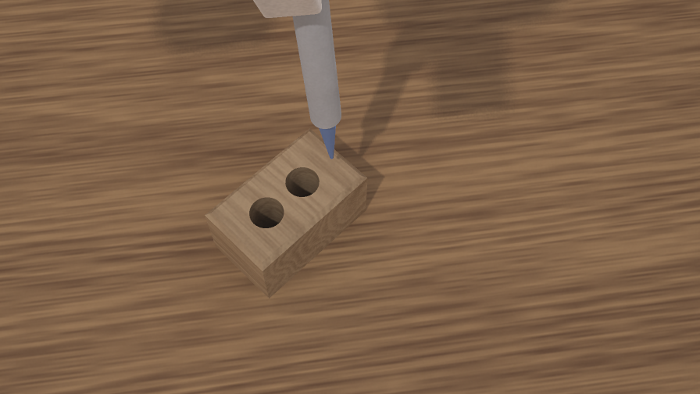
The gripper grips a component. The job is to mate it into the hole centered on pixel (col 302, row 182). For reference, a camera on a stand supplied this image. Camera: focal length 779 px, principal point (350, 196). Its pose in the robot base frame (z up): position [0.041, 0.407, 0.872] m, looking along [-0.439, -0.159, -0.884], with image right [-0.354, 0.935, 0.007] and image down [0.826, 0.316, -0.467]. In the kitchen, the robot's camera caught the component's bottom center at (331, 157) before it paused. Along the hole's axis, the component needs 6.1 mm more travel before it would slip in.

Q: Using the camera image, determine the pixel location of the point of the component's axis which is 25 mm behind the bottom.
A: (324, 103)
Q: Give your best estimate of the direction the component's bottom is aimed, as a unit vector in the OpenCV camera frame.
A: [0.05, 0.46, 0.88]
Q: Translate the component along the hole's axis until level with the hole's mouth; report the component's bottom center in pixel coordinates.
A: (332, 168)
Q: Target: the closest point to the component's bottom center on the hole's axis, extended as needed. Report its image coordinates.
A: (301, 170)
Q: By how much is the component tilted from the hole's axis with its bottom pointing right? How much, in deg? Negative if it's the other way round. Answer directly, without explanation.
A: 3
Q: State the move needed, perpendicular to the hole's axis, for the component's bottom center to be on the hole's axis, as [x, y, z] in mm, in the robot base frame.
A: [6.7, -6.0, 0.0]
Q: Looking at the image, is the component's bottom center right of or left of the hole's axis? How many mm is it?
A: 8.3 mm right
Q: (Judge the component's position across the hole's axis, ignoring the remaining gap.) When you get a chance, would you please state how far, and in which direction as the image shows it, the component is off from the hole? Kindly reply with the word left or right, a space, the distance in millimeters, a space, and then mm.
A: right 8.3 mm
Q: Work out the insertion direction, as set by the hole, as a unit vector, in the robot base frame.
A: [0.00, 0.00, -1.00]
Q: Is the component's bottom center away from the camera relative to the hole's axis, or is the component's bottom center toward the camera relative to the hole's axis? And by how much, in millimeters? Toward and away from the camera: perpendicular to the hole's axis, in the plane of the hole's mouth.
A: 3.6 mm away
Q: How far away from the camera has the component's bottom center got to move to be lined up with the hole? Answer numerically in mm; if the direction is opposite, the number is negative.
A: -3.6
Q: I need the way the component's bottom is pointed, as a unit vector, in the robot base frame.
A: [-0.02, 0.05, -1.00]
